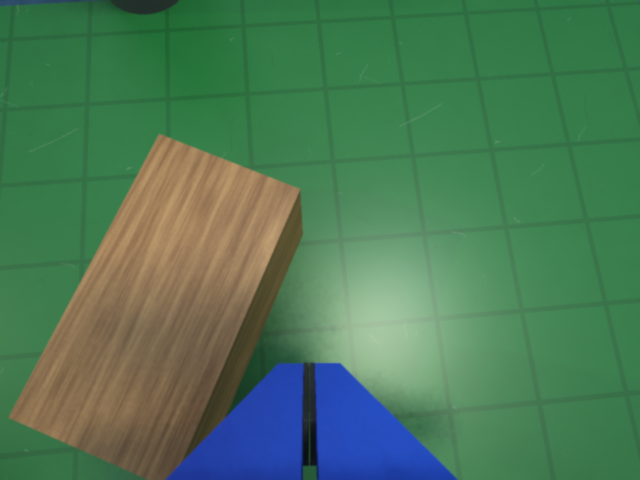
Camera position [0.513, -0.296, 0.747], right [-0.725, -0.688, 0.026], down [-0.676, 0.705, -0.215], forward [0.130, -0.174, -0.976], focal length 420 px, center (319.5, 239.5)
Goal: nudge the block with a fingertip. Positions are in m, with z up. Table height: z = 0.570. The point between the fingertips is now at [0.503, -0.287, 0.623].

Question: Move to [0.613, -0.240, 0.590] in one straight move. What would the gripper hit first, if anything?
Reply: The block
